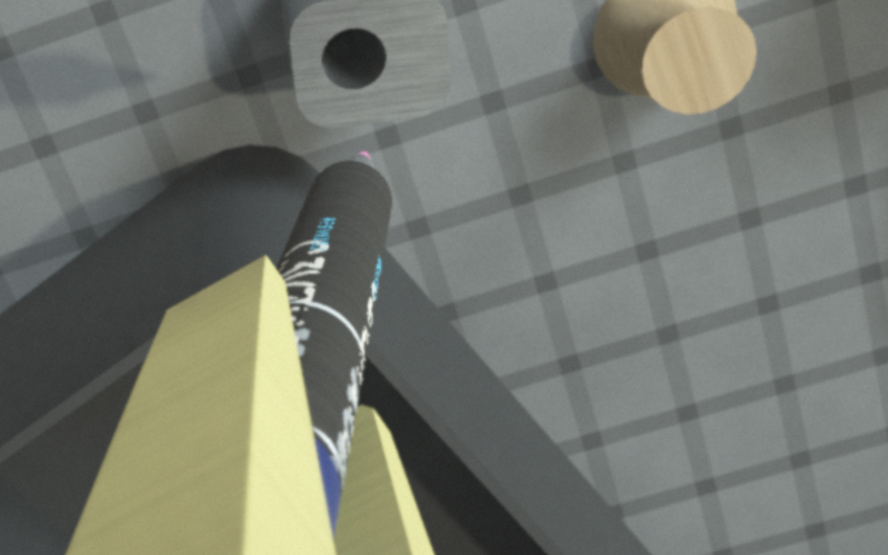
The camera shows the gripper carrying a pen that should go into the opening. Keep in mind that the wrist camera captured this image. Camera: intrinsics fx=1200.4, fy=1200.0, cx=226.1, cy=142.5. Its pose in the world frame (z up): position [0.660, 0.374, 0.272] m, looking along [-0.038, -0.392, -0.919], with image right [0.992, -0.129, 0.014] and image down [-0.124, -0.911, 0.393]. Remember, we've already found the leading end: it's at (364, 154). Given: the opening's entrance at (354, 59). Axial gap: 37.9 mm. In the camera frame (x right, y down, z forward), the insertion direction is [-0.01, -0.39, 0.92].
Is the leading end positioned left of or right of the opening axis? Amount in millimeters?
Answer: 3.1 mm left
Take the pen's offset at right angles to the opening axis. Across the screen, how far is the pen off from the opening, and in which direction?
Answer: 3.1 mm to the left
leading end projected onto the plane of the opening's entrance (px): (339, 70)
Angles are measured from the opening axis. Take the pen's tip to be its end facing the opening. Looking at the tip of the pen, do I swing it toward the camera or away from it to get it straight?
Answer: Toward
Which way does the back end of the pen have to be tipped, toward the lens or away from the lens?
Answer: Away from the lens
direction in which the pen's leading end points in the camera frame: [0.18, -0.23, 0.96]
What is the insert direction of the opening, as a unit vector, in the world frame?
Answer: [0.00, 0.00, -1.00]
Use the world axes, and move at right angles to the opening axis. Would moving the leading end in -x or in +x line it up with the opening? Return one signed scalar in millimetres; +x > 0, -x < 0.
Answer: +2.8
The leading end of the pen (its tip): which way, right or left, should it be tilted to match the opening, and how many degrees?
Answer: Left, 8°
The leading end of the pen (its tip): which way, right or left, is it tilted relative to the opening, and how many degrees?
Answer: Right, 8°
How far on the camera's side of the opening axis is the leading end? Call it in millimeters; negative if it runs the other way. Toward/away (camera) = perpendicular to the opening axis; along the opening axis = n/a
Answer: -1.1
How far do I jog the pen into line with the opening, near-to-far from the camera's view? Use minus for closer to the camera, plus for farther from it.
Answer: -1.1 mm
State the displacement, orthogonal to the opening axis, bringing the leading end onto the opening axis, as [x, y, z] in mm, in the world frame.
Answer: [2.8, 1.7, 0.0]
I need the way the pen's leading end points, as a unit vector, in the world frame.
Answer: [0.17, -0.19, -0.97]
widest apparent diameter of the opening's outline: 65 px
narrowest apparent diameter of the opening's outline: 60 px
